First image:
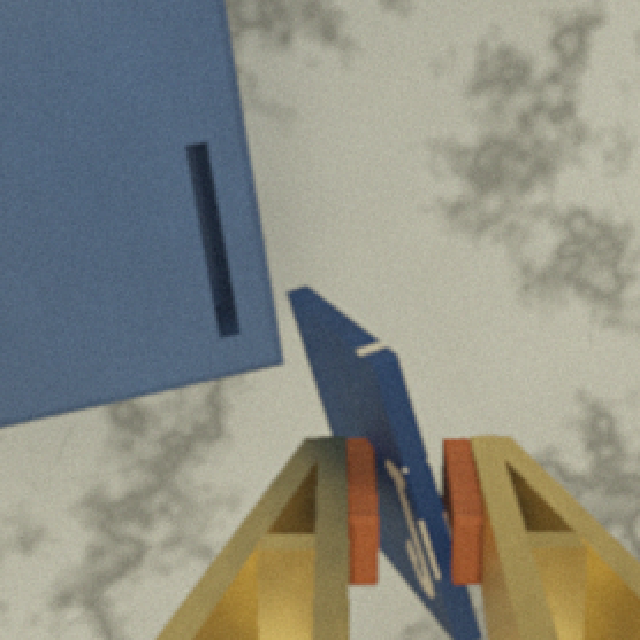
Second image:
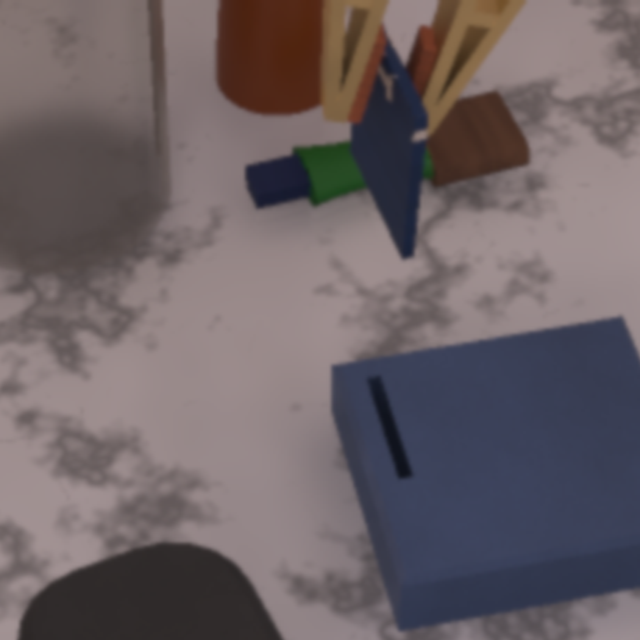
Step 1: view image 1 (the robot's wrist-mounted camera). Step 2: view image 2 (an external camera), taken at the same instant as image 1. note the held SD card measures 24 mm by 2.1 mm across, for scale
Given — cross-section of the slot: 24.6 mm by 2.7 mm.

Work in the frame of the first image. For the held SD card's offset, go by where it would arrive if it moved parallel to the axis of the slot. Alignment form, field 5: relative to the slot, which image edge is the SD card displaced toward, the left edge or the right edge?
Right edge
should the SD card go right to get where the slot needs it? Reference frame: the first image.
no
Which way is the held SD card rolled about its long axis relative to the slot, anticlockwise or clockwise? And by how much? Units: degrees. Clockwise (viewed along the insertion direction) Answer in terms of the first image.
anticlockwise, 7 deg
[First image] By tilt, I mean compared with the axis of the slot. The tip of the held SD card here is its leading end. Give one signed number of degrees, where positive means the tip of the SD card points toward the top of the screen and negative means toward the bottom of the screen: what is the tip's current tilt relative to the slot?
-6
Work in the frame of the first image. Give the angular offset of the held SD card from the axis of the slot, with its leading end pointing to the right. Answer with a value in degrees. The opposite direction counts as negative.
1
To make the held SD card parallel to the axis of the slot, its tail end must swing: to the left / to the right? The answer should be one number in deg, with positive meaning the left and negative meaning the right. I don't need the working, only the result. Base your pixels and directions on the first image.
-1
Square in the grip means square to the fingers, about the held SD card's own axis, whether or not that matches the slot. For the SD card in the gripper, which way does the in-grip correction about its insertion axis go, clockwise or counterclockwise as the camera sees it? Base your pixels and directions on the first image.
clockwise
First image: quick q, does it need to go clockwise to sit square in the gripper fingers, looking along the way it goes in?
yes
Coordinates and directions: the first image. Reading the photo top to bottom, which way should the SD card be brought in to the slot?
Toward the top
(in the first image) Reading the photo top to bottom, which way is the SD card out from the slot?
Toward the bottom
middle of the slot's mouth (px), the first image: [213, 242]
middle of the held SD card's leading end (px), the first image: [333, 406]
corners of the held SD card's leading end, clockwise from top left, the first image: [285, 291], [306, 284], [379, 516], [358, 524]
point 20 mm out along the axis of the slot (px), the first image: [246, 287]
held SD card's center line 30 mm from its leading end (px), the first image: [422, 498]
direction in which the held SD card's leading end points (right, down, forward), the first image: [-0.24, -0.20, 0.95]
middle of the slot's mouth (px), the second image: [389, 426]
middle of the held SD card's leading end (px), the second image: [381, 203]
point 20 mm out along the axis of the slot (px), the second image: [392, 347]
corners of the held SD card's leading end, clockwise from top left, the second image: [349, 151], [361, 148], [414, 257], [401, 261]
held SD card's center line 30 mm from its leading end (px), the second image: [392, 67]
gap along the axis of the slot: 49.5 mm
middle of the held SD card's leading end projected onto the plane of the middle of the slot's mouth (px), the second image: [375, 412]
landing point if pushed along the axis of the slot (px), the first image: [232, 268]
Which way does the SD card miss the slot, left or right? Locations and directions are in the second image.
left
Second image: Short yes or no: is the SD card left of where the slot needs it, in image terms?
Yes
